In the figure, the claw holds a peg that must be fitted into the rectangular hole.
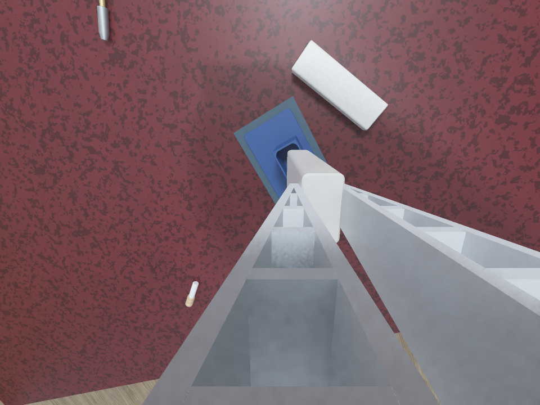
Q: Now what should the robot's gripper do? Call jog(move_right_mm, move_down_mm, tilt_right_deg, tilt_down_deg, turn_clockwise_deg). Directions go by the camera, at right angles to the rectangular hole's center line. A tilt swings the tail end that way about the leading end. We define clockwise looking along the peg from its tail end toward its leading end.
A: jog(-3.6, 1.7, -5, 1, -30)
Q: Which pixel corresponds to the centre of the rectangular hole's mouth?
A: [293, 164]
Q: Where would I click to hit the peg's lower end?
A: [297, 170]
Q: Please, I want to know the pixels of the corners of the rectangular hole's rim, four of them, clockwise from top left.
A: [274, 153], [295, 141], [313, 176], [292, 186]
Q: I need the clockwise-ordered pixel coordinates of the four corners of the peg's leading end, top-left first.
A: [288, 150], [308, 150], [307, 188], [287, 188]
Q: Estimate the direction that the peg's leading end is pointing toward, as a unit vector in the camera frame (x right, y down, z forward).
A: [0.00, -0.30, 0.95]
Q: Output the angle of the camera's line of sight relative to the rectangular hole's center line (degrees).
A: 10
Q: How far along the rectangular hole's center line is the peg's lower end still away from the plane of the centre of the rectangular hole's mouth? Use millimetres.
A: Can't tell exactly from nearly end-on: probably 25 to 51 mm. A side view would settle it.
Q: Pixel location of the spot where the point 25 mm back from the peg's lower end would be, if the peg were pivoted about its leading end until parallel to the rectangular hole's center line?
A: [298, 176]
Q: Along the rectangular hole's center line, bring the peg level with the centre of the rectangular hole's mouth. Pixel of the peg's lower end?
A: [297, 163]
